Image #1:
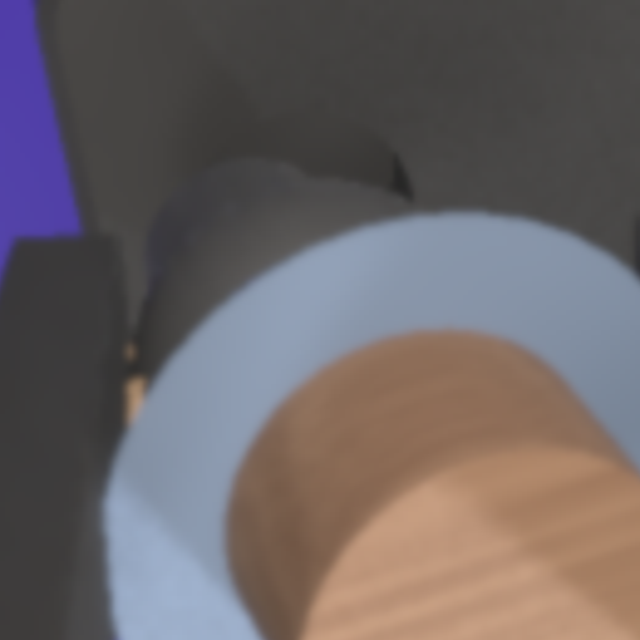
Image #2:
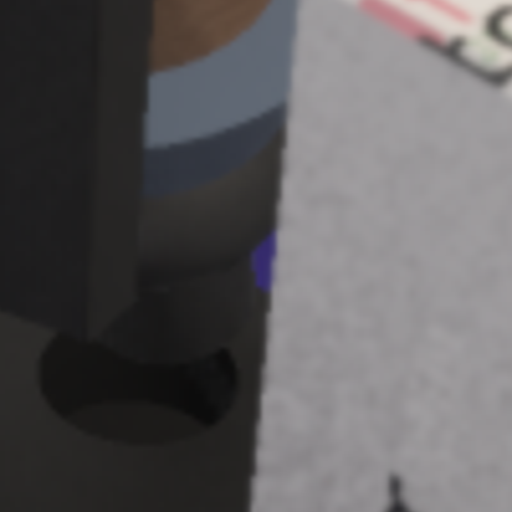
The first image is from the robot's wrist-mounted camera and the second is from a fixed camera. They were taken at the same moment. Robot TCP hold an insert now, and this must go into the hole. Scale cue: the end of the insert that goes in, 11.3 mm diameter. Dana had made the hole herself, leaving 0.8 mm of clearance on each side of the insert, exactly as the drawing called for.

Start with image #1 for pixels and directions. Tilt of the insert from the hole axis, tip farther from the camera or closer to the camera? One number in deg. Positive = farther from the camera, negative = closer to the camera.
-5.6
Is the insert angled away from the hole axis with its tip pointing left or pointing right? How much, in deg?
9.6° left
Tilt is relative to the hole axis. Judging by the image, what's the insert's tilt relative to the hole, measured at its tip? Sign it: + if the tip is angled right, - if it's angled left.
-9.6°
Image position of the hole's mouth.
(303, 217)
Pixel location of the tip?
(239, 247)
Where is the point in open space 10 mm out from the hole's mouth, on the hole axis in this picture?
(324, 285)
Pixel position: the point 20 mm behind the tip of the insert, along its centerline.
(349, 411)
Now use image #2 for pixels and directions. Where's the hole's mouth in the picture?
(138, 375)
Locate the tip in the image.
(169, 301)
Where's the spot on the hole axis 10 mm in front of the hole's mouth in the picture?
(146, 256)
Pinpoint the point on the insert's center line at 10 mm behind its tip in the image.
(155, 195)
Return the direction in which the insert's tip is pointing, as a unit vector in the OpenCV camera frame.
[0.12, 0.73, 0.68]
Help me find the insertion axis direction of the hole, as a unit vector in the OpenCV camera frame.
[-0.03, 0.81, 0.59]
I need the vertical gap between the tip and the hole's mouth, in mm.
3.3
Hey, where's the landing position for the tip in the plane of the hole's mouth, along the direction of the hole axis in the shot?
(166, 340)
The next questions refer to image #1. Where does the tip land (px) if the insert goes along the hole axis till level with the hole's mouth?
(233, 225)
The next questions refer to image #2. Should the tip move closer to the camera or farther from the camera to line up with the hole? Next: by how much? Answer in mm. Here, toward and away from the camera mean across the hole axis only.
3.6 mm closer
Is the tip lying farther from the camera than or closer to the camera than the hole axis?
farther
